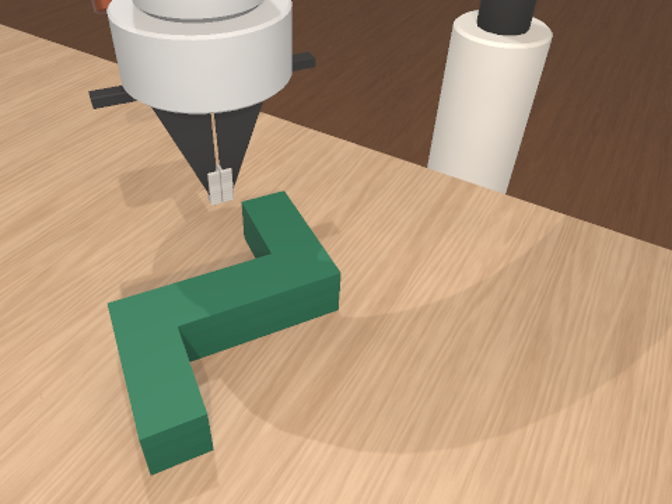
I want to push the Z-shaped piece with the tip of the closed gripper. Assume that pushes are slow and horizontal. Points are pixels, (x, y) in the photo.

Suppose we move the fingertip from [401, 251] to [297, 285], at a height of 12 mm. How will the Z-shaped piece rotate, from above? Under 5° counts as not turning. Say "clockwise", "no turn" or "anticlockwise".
no turn
